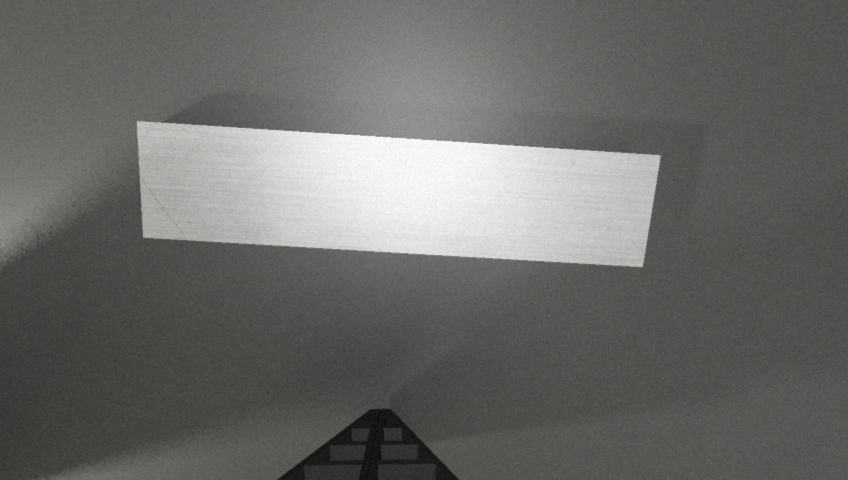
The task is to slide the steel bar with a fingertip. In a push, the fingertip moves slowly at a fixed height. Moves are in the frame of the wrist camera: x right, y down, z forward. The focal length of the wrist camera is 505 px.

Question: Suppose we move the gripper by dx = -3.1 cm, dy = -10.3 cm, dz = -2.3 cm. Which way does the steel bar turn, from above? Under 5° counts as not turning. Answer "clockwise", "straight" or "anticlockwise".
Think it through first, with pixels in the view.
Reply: The push goes from [381, 434] to [257, 84].
In the view, it goes mostly up.
The center of mass is at [400, 193].
The push's line passes left of the center of mass.
Pushing up, left of the center of mass, turns it clockwise.
Answer: clockwise
